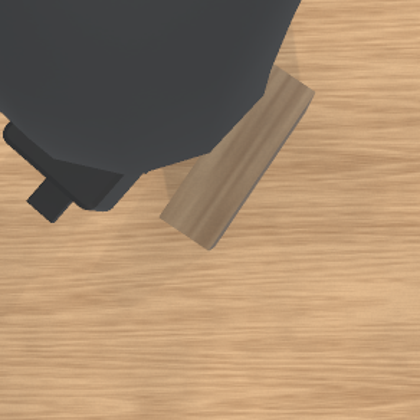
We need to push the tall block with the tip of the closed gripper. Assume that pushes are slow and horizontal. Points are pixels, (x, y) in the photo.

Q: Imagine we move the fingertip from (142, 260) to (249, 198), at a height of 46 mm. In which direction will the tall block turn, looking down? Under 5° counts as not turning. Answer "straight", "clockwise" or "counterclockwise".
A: counterclockwise
